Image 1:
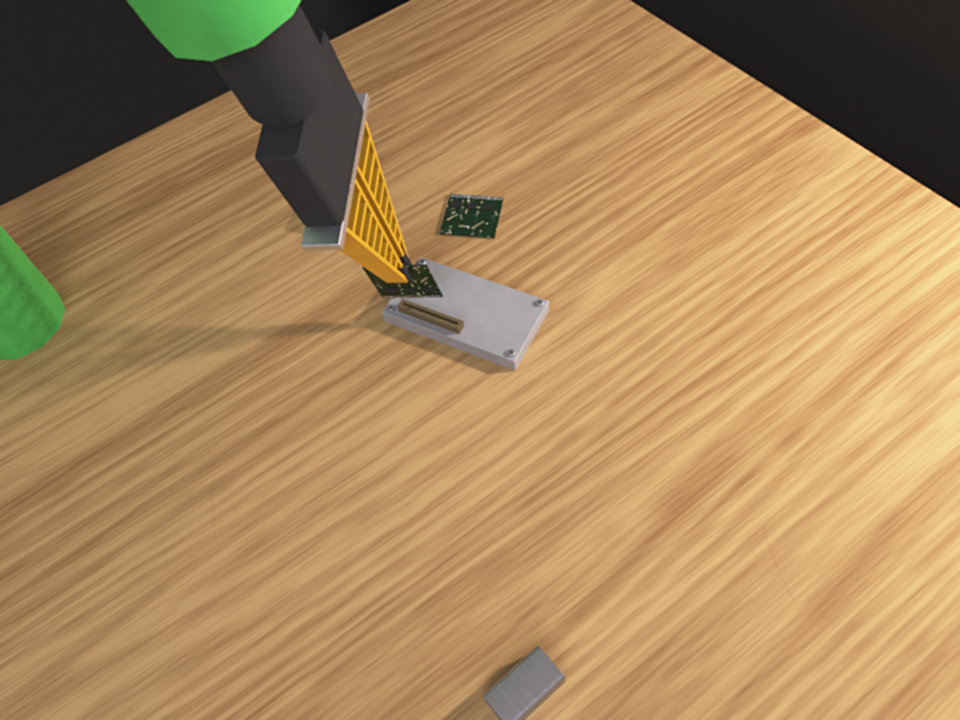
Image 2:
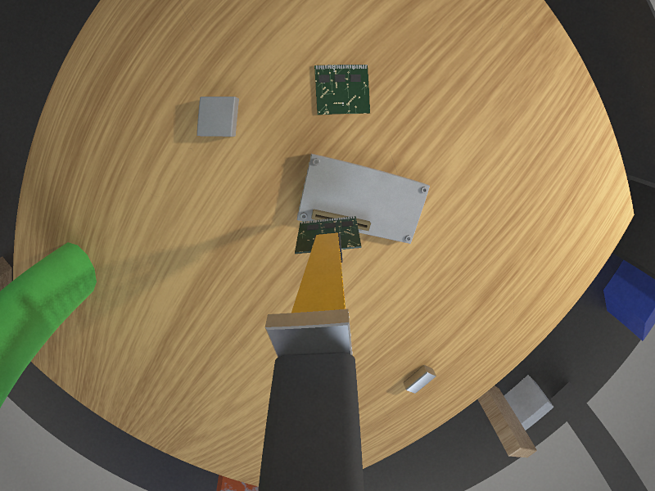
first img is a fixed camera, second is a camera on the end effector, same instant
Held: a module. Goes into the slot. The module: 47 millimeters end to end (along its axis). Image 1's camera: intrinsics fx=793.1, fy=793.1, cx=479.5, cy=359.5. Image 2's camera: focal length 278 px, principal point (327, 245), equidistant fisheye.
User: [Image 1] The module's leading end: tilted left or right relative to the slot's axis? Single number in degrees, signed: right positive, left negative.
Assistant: 8.7

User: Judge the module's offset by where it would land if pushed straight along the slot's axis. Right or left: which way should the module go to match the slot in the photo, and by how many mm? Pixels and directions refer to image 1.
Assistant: Right, 9.6 mm

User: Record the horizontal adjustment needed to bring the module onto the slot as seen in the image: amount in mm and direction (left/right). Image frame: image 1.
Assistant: 9.6 mm right

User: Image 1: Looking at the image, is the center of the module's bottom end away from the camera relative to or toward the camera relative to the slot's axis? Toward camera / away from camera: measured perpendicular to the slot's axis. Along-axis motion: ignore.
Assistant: Away

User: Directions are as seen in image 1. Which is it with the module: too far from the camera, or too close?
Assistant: Too far from the camera, 10.7 mm.

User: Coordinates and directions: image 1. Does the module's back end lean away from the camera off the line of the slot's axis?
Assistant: No

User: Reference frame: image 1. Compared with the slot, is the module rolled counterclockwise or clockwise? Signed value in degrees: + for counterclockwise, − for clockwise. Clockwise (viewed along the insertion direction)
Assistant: 20.5

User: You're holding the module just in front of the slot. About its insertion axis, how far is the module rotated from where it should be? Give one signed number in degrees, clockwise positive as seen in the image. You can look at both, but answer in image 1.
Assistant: -20.5°

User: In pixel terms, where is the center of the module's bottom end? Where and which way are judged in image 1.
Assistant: (412, 297)

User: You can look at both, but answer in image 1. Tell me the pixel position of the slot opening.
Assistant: (429, 313)

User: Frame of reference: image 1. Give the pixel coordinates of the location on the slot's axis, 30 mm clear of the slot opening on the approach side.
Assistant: (424, 289)

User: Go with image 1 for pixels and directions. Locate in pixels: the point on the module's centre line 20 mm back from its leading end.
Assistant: (405, 284)

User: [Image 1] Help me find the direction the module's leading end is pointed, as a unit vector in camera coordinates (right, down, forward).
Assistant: [0.20, 0.40, 0.90]

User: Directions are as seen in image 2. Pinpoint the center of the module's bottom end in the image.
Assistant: (327, 219)

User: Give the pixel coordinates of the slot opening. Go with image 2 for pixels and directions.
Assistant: (341, 221)

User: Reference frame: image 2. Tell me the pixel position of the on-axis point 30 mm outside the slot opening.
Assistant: (346, 232)

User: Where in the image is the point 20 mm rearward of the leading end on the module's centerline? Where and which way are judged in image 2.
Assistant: (327, 231)

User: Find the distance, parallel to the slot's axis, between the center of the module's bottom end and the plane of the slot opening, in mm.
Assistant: 10.9 mm

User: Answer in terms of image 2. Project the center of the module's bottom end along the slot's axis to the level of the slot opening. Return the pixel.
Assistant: (326, 216)

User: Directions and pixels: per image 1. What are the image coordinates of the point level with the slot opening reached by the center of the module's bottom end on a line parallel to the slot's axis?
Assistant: (415, 305)

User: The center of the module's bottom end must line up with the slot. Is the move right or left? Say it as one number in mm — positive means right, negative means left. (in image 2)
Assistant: 11.0

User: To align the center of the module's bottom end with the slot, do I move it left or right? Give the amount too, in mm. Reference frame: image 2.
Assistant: Right, 11.0 mm

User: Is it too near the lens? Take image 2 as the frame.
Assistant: Yes

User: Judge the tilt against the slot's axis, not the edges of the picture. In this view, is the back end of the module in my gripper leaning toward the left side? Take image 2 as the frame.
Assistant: Yes
